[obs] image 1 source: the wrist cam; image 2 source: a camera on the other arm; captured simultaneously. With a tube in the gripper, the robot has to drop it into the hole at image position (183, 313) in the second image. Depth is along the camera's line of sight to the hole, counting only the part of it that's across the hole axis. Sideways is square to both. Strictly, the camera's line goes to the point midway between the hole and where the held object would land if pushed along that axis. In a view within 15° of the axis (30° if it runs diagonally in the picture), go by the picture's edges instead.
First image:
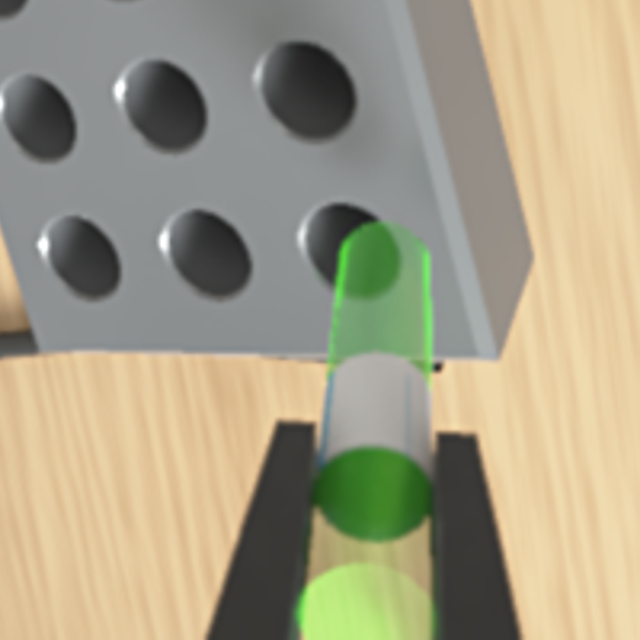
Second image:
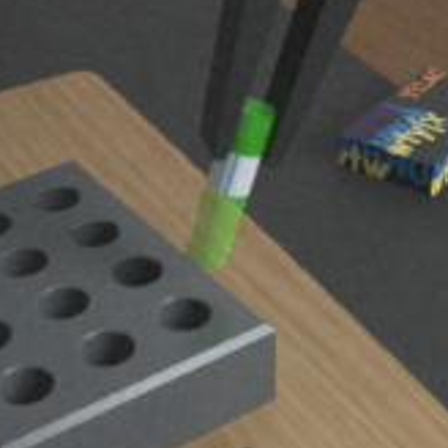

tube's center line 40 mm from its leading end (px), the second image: [246, 128]
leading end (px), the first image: [384, 256]
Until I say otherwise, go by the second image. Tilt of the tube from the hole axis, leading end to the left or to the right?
left
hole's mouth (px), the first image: [349, 251]
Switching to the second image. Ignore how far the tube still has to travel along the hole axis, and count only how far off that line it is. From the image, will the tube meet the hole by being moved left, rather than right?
Yes
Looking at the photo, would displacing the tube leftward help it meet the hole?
Yes
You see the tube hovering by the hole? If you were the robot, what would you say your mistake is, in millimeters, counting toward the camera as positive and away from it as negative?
-10.4 mm
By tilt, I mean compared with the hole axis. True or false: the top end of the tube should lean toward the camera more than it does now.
True
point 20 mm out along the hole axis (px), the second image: [180, 252]
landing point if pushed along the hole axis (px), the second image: [205, 288]
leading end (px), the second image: [204, 258]
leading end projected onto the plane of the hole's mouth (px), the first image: [410, 213]
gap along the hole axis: 0.0102 m
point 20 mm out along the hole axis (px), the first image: [289, 345]
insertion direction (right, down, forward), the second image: [0.01, 0.75, 0.66]
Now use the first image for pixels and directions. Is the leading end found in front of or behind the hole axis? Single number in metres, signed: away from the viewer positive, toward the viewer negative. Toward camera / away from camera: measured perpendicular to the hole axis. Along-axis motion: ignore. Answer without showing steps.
-0.0113
